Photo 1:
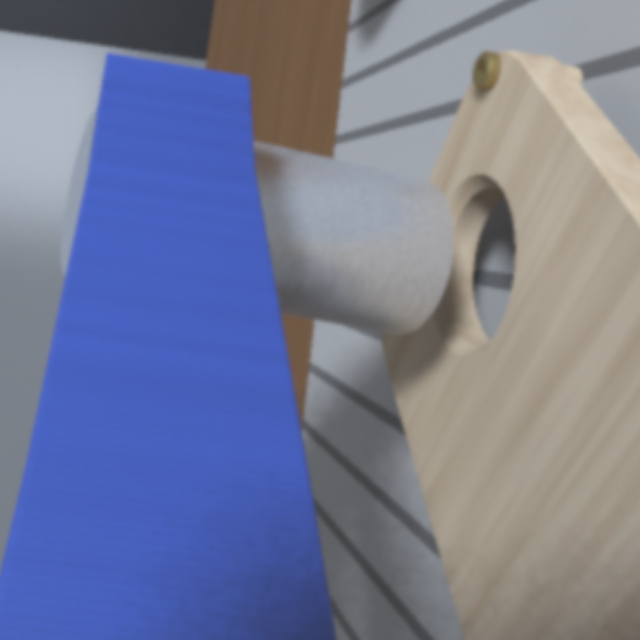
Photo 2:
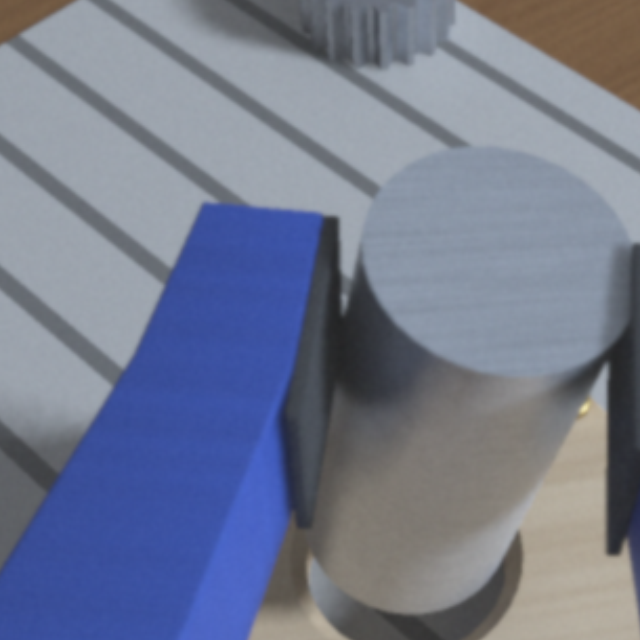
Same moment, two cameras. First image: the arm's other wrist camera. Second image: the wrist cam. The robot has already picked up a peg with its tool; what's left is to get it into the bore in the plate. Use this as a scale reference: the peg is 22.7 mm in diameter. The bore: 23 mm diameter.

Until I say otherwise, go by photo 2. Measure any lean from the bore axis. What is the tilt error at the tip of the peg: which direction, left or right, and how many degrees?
Left, 9°
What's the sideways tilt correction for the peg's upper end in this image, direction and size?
Left, 9°
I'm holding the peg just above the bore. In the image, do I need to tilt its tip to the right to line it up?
Yes
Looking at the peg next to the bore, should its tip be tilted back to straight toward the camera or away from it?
Its tip should be tilted back toward the camera.
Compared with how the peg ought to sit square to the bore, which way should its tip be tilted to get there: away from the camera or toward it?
Toward it
